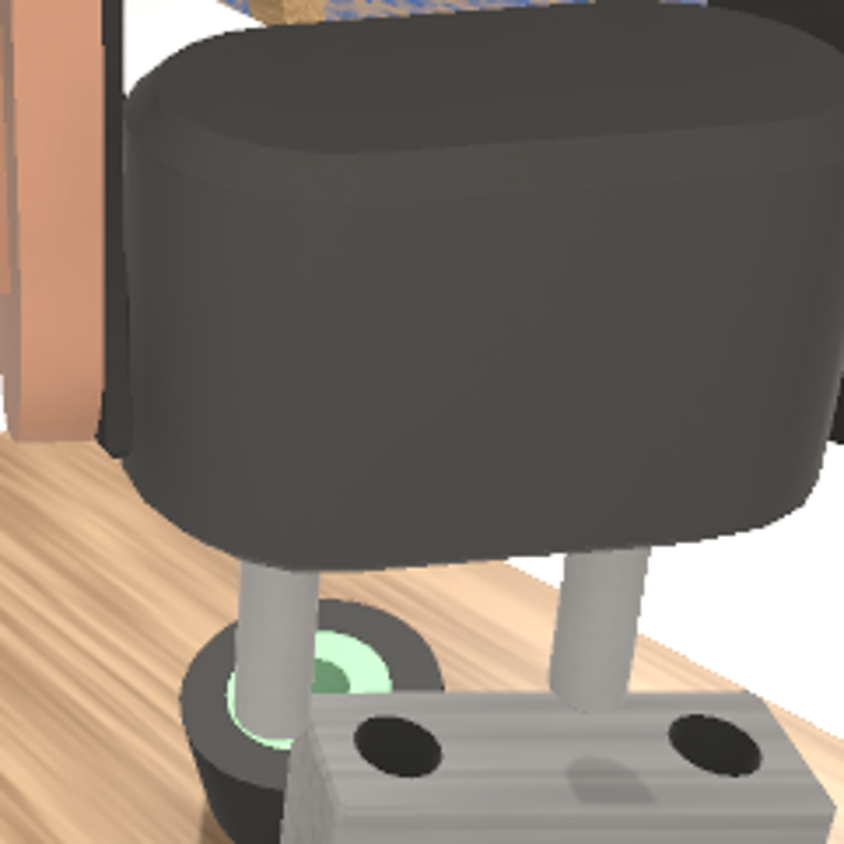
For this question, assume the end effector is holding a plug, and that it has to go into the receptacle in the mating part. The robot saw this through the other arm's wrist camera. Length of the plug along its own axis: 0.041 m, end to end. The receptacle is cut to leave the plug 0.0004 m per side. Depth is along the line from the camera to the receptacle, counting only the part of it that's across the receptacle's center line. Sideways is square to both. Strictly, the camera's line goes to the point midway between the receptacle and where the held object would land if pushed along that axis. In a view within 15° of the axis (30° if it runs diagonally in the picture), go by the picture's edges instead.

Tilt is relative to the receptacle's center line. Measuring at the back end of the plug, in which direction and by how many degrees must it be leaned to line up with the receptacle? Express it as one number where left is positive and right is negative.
-2°
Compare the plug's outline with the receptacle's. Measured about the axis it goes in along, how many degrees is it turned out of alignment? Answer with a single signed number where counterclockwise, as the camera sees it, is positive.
+4 degrees
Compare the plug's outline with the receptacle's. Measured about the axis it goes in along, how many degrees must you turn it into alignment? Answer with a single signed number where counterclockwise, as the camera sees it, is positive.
-4 degrees
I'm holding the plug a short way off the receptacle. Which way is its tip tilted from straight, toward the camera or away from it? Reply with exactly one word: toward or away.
away
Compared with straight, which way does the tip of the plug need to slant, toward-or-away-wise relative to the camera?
Toward the camera
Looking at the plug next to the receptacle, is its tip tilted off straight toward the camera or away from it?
Its tip is tilted off away from the camera.
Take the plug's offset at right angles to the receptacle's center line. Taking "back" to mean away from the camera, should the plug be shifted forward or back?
back
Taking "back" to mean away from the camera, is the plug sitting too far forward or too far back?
too far forward
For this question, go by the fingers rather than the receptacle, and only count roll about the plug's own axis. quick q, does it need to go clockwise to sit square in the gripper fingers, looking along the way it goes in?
yes
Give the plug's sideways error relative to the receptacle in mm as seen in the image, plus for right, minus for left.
-7.2 mm
